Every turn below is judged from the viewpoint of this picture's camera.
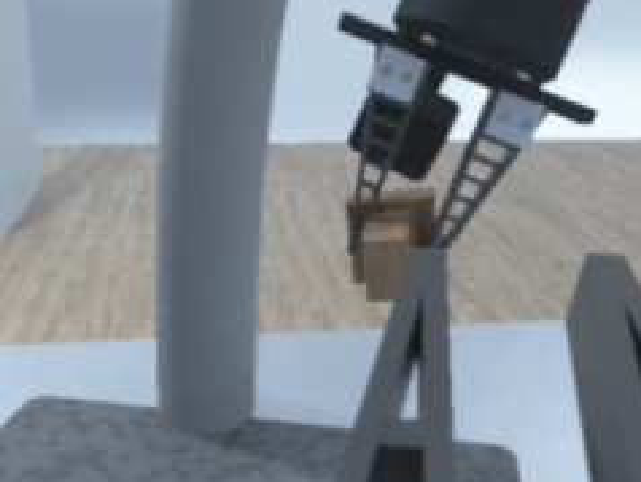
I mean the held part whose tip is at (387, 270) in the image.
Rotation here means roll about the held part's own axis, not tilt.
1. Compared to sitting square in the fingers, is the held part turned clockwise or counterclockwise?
counterclockwise
